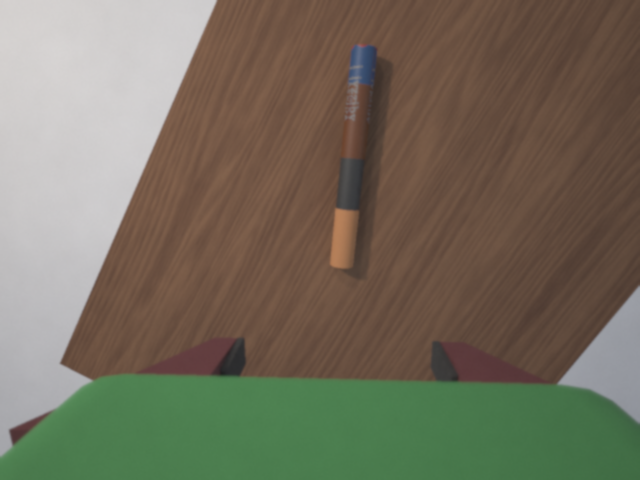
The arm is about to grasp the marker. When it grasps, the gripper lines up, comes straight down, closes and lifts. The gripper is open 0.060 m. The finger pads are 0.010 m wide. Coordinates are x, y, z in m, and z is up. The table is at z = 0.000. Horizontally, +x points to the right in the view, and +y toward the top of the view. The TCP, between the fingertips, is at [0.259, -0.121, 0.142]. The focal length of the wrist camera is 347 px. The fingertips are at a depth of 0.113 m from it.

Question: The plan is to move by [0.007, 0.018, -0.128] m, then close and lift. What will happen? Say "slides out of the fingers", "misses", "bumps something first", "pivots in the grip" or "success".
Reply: slides out of the fingers

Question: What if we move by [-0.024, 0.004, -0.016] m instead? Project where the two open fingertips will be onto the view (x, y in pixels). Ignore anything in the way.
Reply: [192, 315] and [352, 318]

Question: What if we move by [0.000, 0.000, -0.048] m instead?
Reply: [272, 295] and [403, 297]

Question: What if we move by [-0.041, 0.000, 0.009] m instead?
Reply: [106, 362] and [300, 366]

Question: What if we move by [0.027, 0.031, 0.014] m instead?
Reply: [327, 275] and [561, 278]

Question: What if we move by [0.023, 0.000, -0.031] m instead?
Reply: [319, 312] and [467, 314]

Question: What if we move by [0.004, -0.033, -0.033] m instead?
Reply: [276, 377] and [414, 381]

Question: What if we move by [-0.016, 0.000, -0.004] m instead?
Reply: [203, 343] and [380, 346]

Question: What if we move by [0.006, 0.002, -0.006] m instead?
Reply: [268, 335] and [445, 338]
